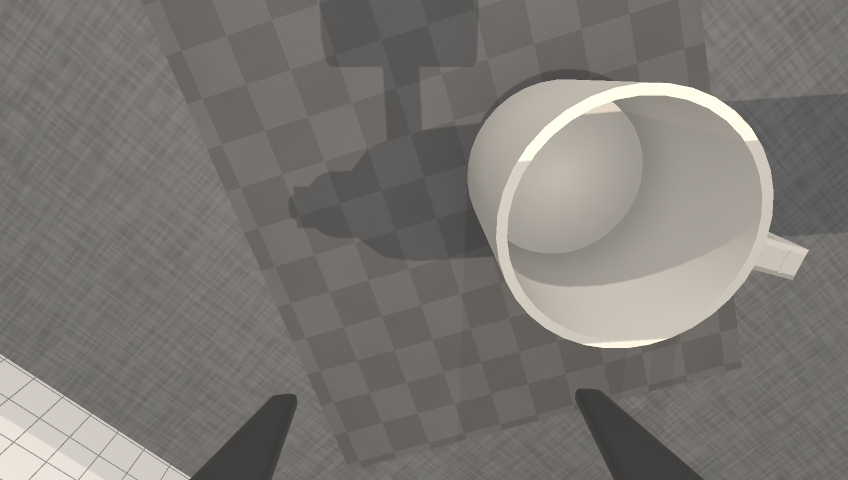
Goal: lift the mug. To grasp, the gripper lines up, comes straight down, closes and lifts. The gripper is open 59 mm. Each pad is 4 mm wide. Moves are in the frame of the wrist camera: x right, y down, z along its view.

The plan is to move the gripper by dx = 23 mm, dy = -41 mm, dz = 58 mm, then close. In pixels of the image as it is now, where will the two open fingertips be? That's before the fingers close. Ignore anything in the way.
[411, 217] and [590, 215]

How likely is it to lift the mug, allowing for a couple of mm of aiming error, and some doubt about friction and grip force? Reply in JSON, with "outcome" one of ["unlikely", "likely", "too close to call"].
{"outcome": "likely"}

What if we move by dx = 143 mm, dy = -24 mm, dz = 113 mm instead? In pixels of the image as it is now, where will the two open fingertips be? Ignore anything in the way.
[689, 261] and [822, 259]

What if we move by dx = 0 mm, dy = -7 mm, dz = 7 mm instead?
[305, 358] and [565, 354]

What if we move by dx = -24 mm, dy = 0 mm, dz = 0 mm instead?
[184, 399] and [463, 393]
